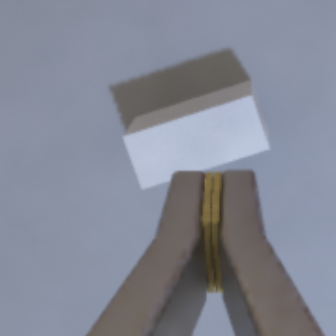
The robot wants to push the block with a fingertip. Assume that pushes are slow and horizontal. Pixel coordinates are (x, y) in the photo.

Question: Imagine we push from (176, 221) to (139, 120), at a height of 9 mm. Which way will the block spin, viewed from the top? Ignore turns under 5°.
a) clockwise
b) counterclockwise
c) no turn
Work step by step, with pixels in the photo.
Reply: In the photo, it goes mostly up.
The center of mass is at (199, 132). Projected to the push's height, it's at (200, 128).
The push's line passes left of the center of mass.
Pushing up, left of the center of mass, turns it clockwise.
Answer: a
